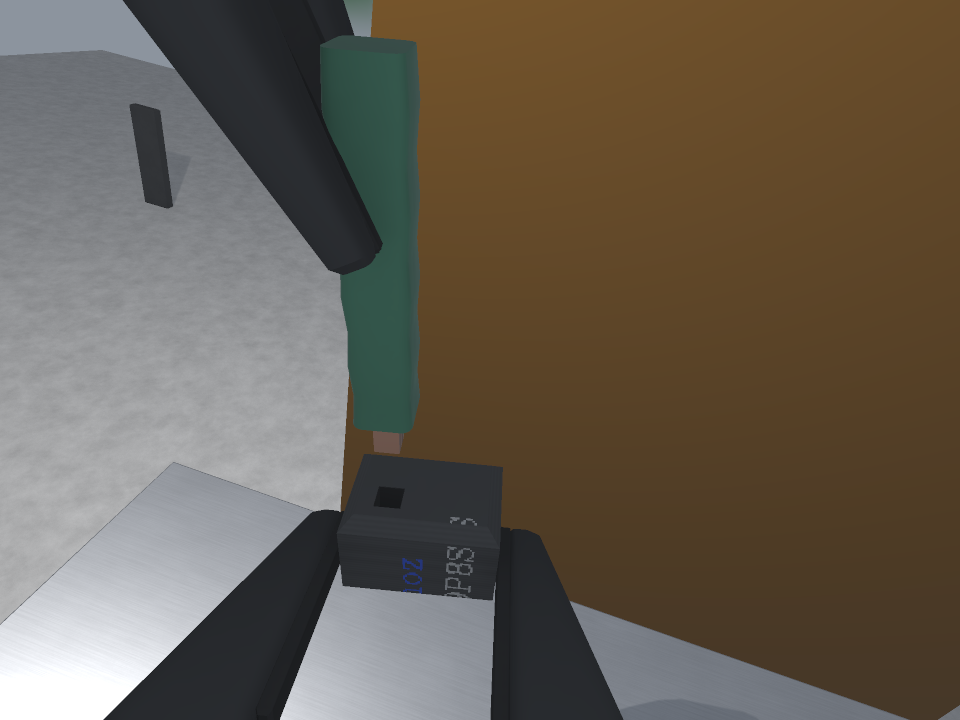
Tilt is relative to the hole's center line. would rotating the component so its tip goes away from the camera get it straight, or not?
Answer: no
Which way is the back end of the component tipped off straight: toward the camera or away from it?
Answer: The back end is tipped toward the camera.
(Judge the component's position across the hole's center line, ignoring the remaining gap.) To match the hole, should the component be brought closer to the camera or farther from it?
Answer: Closer
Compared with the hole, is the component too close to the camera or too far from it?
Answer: Too far
